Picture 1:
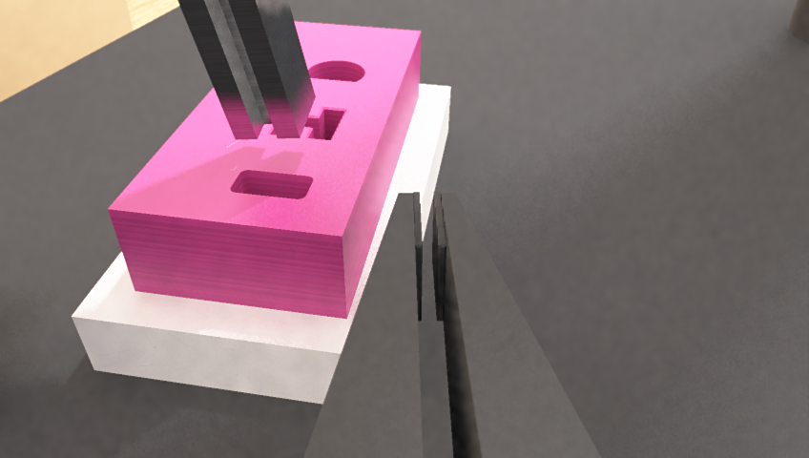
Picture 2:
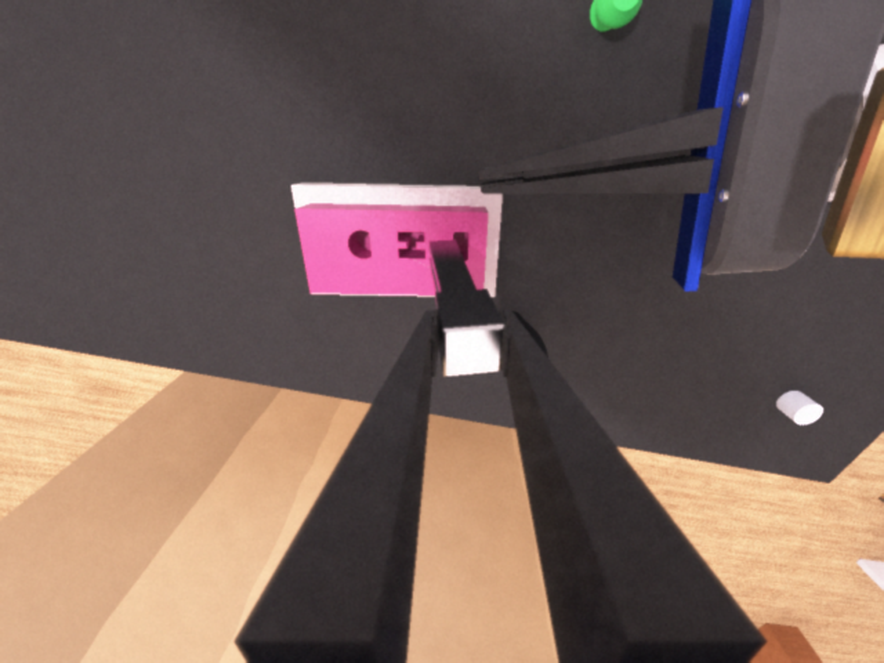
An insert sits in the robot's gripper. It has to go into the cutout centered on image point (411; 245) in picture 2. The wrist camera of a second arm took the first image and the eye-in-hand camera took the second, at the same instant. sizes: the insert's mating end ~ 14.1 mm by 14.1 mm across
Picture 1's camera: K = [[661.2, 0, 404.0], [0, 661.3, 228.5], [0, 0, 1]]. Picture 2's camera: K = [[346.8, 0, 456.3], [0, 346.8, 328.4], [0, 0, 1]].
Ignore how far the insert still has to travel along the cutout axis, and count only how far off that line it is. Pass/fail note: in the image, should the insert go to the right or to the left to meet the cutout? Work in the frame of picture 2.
To the left
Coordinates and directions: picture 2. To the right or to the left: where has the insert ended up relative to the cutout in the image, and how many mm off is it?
To the right, 17.4 mm
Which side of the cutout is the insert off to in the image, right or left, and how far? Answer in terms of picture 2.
Right, 17.4 mm
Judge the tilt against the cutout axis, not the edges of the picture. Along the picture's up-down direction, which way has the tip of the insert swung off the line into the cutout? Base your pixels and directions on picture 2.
Upward
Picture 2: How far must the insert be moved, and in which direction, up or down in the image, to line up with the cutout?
1.5 mm up
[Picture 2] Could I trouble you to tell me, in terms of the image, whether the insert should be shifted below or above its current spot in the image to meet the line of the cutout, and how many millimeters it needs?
Above, 1.5 mm
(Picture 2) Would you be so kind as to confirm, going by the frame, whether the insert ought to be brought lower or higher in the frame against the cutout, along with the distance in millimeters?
Higher, 1.5 mm
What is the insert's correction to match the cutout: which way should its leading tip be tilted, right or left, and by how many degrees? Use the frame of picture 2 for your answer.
Right, 9 degrees
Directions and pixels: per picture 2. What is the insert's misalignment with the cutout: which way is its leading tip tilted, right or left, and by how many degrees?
Left, 9 degrees
